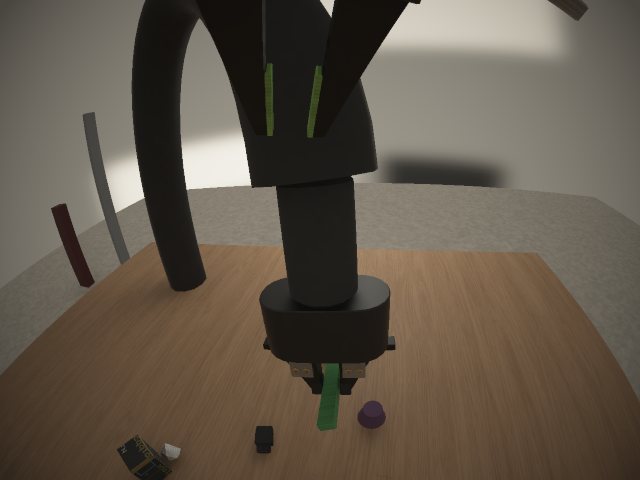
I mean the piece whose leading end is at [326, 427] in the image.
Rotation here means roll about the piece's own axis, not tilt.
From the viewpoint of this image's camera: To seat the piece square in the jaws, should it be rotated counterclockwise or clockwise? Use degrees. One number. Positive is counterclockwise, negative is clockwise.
-17

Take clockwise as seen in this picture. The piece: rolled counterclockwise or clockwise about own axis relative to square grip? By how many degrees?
counterclockwise, 17°

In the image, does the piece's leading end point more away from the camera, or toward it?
toward
